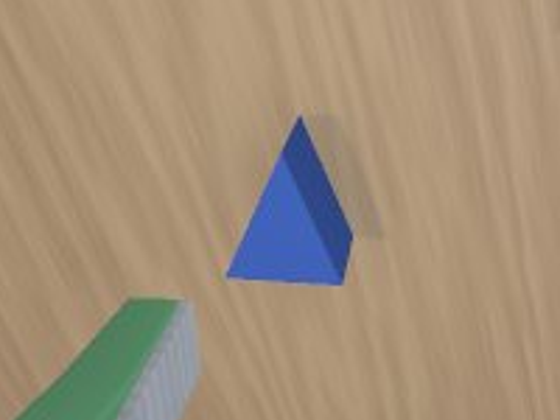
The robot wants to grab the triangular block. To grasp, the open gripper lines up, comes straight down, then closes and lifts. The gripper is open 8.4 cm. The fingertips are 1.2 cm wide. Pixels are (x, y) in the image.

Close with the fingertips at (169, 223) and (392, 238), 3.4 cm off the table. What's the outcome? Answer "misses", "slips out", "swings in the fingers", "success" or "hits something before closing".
success
